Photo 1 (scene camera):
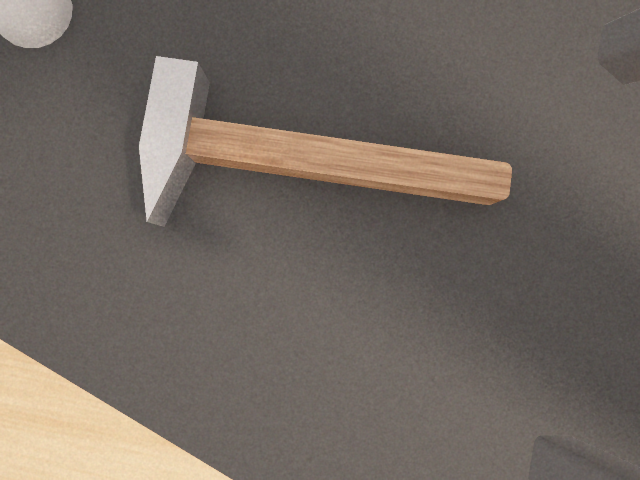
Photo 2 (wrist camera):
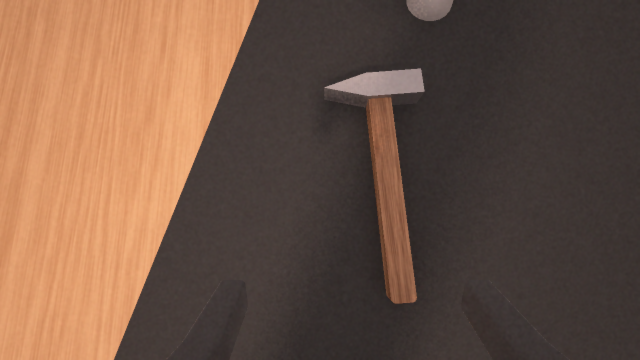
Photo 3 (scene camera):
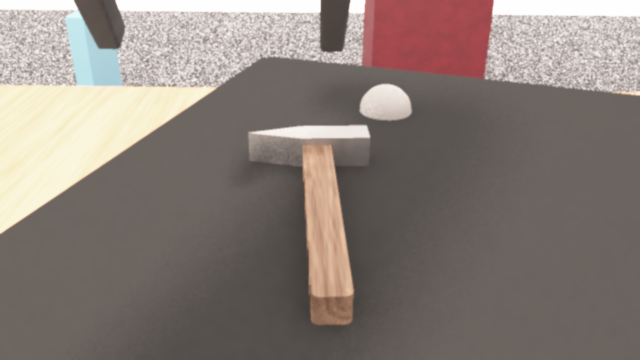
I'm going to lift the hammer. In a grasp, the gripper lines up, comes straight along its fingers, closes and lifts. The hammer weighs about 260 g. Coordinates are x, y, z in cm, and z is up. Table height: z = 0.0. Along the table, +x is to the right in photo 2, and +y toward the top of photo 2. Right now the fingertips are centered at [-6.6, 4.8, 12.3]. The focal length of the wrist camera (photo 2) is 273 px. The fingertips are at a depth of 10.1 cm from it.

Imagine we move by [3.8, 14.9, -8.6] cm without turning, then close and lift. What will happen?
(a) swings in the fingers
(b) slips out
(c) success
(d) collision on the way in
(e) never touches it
e
